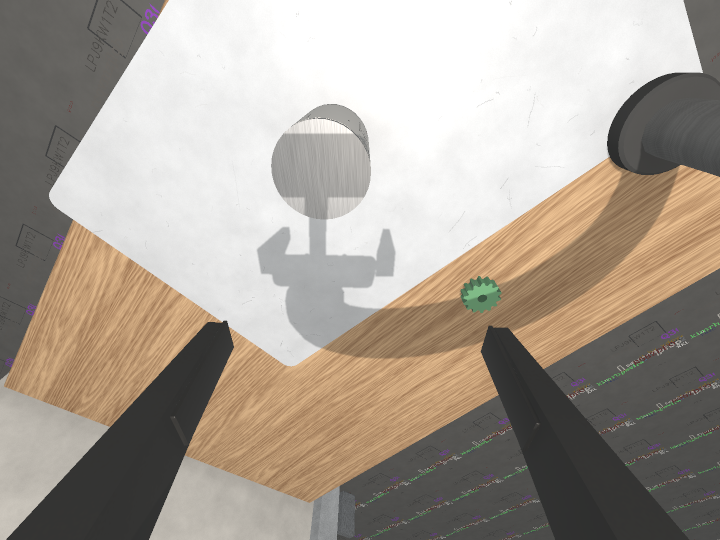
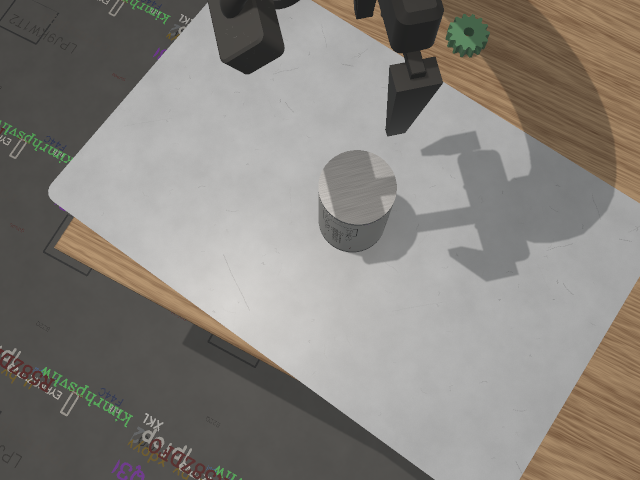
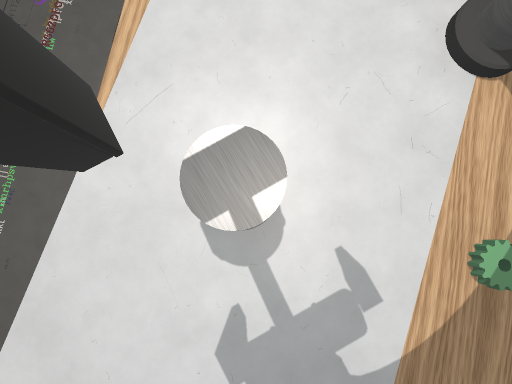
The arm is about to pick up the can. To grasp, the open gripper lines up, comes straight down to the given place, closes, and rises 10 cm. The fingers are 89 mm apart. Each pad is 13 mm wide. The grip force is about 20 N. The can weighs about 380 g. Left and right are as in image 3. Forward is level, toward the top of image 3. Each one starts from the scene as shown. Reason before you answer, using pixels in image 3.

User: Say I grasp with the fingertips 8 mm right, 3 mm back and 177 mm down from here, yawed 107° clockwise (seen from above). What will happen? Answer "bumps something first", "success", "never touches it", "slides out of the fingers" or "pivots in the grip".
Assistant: Open fingertips: (276, 126) and (300, 241)
Their height above the table: 89 mm
Way in: clear.
The fingers overlap it by 21 mm from their tips.
They meet a corner or a slope.
That's too steep for friction to hold.
Answer: slides out of the fingers

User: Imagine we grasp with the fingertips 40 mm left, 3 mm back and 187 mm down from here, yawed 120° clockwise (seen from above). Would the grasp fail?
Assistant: Open fingertips: (224, 241) and (229, 129)
Their height above the table: 79 mm
Way in: clear.
The fingers overlap it by 31 mm from their tips.
Width at the pads: 73 mm
Once gripped, the pads press on it head-on.
Weight: about 380 g
Center of mass: (238, 187), 8 mm horizontally from the middle of where it's gripped
The pads can hold that.
Answer: No

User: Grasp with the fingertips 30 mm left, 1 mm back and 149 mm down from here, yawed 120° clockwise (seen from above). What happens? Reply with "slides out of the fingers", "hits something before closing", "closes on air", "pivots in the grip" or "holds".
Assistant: Open fingertips: (232, 241) and (237, 109)
Their height above the table: 117 mm
Way in: clear.
Between the pads: nothing. They close 7 mm short of it.
Answer: closes on air
